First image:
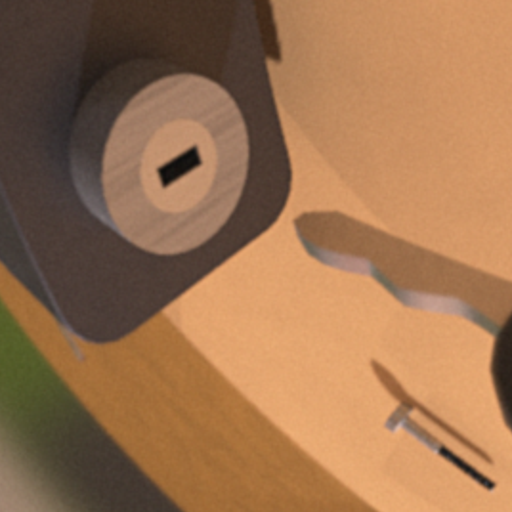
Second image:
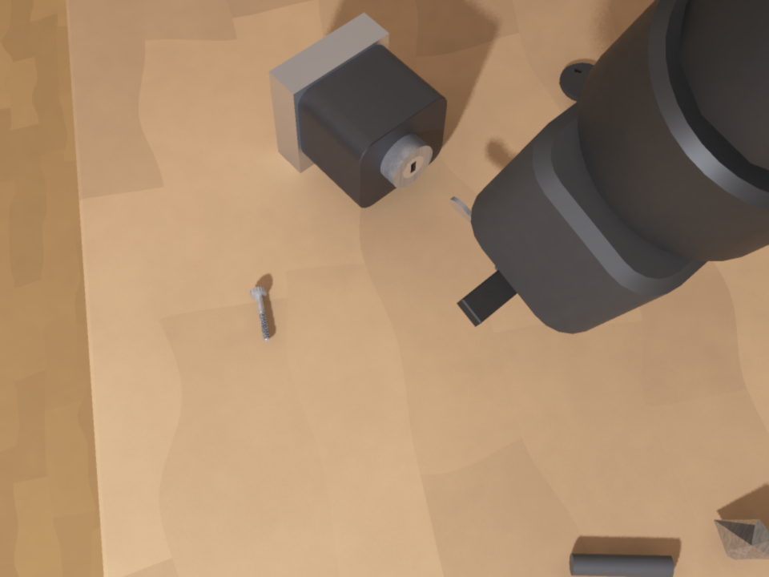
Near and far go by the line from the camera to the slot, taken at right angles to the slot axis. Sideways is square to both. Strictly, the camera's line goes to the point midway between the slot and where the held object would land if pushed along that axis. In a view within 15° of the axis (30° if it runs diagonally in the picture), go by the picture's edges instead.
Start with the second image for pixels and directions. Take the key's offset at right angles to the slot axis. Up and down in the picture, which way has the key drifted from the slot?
Up
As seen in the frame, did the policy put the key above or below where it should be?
Above
